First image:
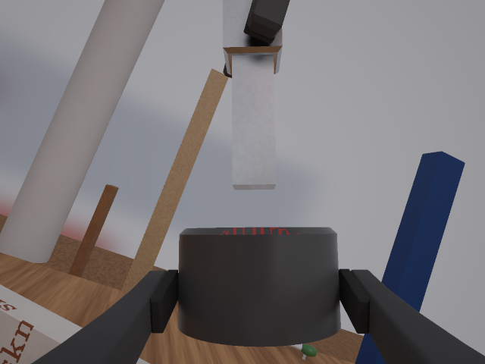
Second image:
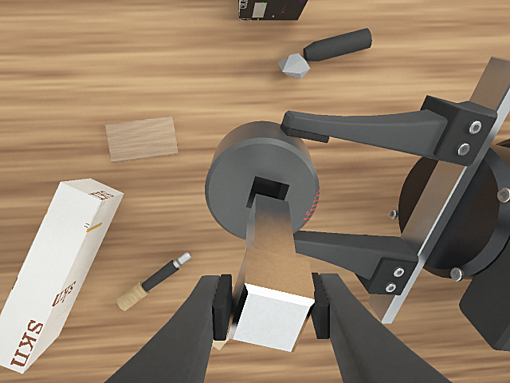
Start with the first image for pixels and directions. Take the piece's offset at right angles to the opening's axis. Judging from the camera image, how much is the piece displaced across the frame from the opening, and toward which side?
1 mm toward the left
